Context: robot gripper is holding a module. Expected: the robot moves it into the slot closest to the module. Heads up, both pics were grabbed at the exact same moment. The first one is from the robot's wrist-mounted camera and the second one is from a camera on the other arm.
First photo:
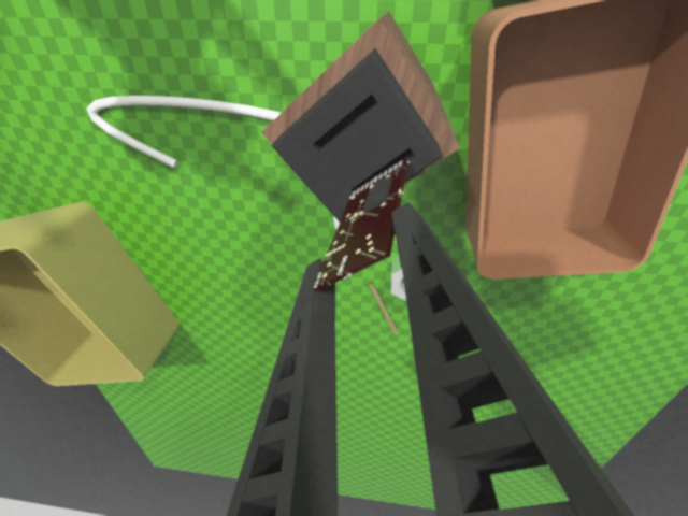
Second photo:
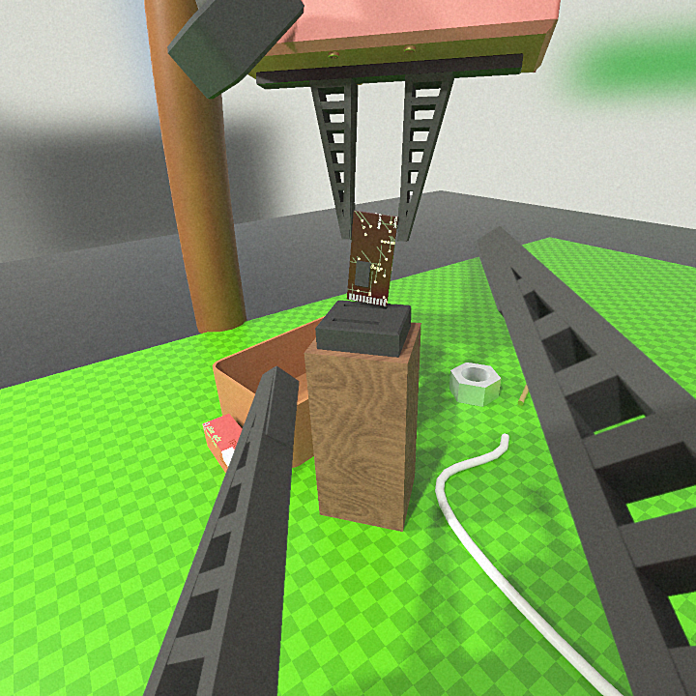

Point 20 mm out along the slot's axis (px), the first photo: (378, 199)
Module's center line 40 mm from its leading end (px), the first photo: (356, 248)
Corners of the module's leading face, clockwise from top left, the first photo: (351, 192), (406, 157), (409, 161), (354, 196)
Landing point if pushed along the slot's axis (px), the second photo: (366, 306)
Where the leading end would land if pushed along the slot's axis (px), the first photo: (379, 175)
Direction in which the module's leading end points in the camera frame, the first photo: [0.22, -0.64, 0.73]
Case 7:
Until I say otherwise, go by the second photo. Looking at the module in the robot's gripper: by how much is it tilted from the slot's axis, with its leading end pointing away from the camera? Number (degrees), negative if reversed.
2
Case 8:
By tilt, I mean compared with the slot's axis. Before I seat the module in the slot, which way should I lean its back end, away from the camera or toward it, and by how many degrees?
Away from the camera, by 2 degrees.
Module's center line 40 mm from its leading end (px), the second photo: (374, 232)
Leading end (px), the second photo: (366, 302)
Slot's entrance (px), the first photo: (381, 173)
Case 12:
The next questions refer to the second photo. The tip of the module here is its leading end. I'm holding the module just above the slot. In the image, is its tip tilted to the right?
No
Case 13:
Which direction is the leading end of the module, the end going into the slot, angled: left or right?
left
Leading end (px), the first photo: (379, 177)
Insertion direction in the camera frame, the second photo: [0.04, 0.88, 0.47]
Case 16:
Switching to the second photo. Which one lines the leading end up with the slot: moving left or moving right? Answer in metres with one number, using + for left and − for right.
0.001
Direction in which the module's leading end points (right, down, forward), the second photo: [-0.07, 0.86, 0.50]
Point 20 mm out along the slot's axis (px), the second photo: (364, 272)
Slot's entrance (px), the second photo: (365, 306)
